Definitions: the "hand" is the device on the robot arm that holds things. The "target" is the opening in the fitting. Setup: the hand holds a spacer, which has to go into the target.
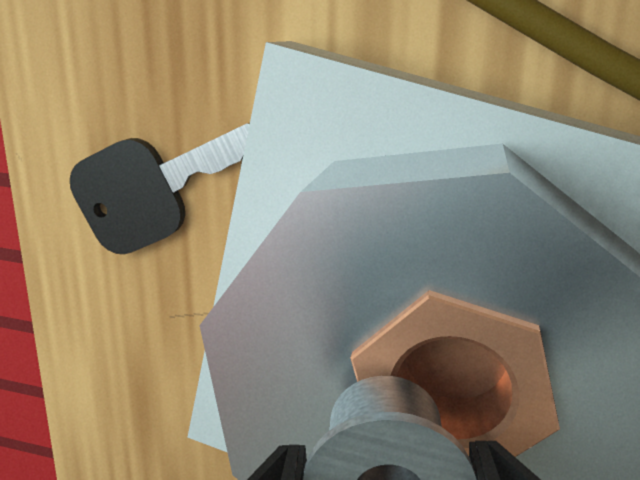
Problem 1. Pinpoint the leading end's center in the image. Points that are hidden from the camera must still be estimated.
(385, 423)

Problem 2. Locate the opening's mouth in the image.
(452, 393)

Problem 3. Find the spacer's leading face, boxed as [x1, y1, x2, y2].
[330, 376, 440, 469]

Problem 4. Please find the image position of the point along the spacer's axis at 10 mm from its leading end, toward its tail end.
(387, 462)

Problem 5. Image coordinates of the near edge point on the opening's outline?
(461, 343)

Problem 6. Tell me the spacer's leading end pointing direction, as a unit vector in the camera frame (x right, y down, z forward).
[0.07, -0.31, 0.95]

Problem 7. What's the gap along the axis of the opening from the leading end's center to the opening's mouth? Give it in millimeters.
1.7 mm

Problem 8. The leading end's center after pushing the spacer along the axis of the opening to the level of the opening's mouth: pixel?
(386, 418)

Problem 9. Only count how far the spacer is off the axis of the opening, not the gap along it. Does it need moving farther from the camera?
No.

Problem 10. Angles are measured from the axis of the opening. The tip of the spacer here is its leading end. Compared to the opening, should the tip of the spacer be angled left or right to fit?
Right.

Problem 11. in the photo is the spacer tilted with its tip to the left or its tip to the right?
left

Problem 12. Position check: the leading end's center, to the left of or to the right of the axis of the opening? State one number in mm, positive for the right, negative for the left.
-10.3
